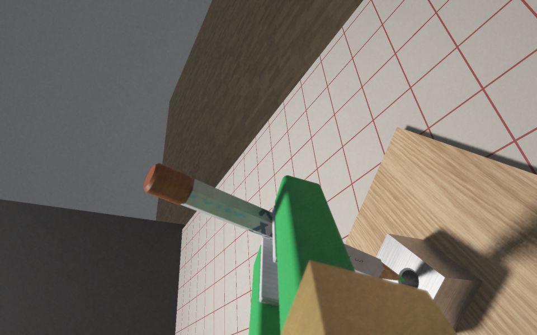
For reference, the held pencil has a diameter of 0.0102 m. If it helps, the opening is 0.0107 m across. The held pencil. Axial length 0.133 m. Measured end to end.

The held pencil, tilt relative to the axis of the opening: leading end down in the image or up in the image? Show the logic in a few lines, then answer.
Leading end at [404, 280]
50 mm back along its center line: [333, 251]
If it were straight, that would be at [323, 273]
The difference has a component of 22.3 px up in the image
At about 2.4 px/mm, that's 22.3 / 2.4 = 9.3 mm
Its rear end leans asin(9.3 / 50) = 11° that way, so its leading end points down in the image
Answer: down

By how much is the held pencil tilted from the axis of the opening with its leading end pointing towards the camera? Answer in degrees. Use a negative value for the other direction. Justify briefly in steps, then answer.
Leading end at [404, 280]
50 mm back along its center line: [333, 251]
If it were straight, that would be at [323, 273]
The difference has a component of 6.8 px closer to the camera
At about 1.48 px/mm, that's 6.8 / 1.48 = 4.6 mm
Its rear end leans asin(4.6 / 50) = 5° that way, so its leading end points farther from the camera
Answer: -5

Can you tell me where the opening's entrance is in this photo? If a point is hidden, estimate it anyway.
[408, 280]

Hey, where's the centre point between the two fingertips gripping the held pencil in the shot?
[285, 228]

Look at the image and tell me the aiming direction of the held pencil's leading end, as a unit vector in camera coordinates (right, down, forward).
[0.79, 0.40, 0.46]

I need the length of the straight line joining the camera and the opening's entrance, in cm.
19.1 cm

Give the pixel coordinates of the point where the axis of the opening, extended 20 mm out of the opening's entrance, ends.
[379, 278]

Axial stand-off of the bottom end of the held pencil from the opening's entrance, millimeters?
2.7 mm

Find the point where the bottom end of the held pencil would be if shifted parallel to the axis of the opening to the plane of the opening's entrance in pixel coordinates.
[407, 280]

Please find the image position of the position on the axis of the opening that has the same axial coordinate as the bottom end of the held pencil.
[404, 280]
